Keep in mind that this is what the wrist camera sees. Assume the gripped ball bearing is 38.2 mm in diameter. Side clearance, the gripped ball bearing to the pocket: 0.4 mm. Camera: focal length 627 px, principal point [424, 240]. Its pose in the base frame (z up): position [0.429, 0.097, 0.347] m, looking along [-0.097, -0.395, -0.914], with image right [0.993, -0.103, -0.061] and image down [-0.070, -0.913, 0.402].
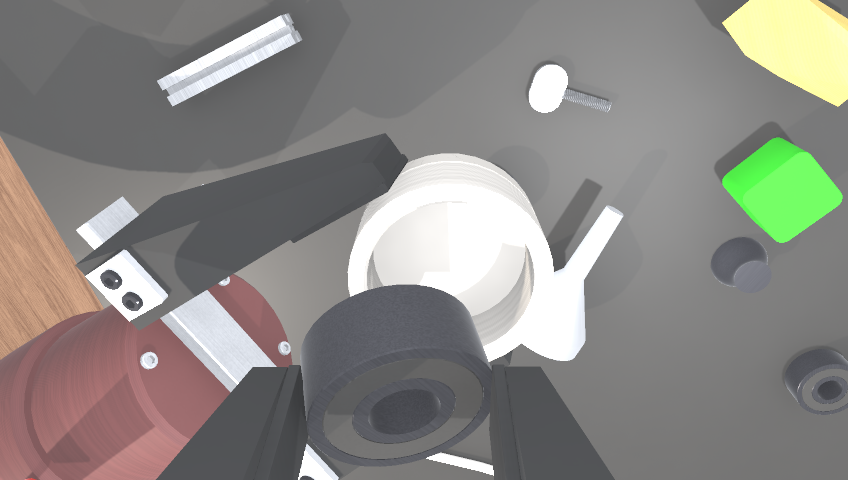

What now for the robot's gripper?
Tilt the gripped ball bearing's back end 14.4° left and 16.8° toward the camera, pivoting on its leading end. Move the gripped ball bearing 13 mm right and 9 mm toward the camera. Then guide it straight in.

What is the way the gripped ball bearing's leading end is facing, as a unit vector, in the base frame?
[-0.25, 0.30, -0.92]

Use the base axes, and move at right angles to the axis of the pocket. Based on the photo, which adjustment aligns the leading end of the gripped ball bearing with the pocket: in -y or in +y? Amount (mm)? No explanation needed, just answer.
+y, 8 mm

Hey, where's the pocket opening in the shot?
[450, 282]

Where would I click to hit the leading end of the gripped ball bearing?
[389, 348]

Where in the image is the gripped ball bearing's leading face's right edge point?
[474, 335]

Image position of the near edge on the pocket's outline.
[455, 203]

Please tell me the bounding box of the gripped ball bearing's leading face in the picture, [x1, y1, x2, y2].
[300, 284, 473, 403]

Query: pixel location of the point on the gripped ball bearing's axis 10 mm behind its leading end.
[398, 385]

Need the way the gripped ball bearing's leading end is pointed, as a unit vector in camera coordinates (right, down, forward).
[-0.22, -0.63, 0.74]

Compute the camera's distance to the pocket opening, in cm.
14.6 cm

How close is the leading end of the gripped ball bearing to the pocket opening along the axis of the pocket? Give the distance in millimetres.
14 mm

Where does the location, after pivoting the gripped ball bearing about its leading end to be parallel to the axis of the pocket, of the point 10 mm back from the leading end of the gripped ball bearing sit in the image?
[386, 376]

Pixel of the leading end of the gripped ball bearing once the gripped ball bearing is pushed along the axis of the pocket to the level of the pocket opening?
[393, 316]
